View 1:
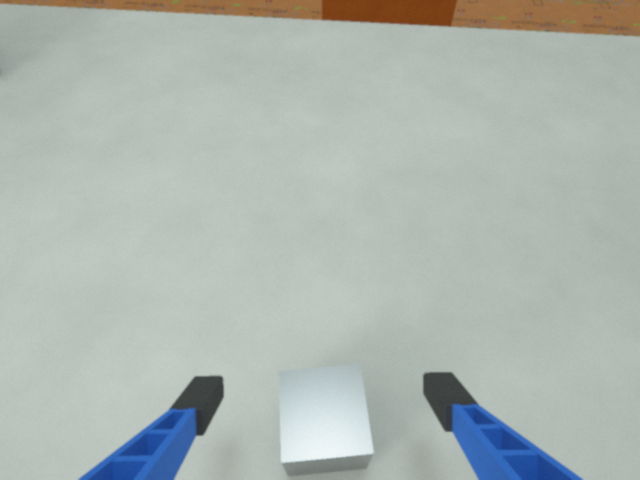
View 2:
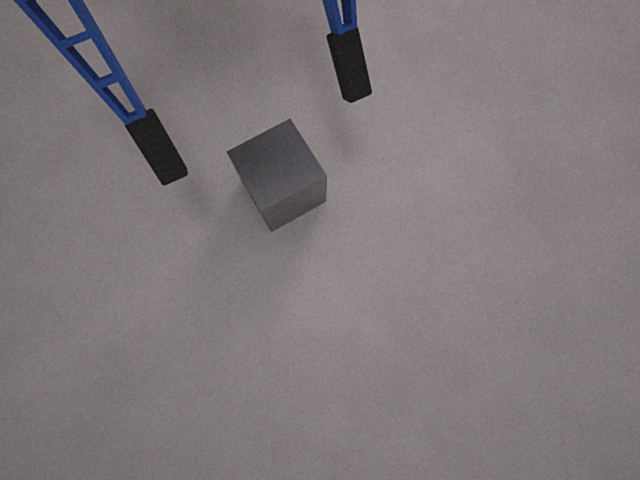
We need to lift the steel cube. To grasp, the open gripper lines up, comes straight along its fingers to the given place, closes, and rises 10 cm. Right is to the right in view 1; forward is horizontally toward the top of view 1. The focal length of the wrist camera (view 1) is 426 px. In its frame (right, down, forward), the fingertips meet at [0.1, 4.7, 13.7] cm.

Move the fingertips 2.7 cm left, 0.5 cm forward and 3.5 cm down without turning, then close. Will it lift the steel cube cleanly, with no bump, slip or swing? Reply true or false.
false

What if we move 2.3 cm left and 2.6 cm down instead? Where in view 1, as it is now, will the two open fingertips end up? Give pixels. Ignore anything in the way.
[176, 410] and [348, 407]
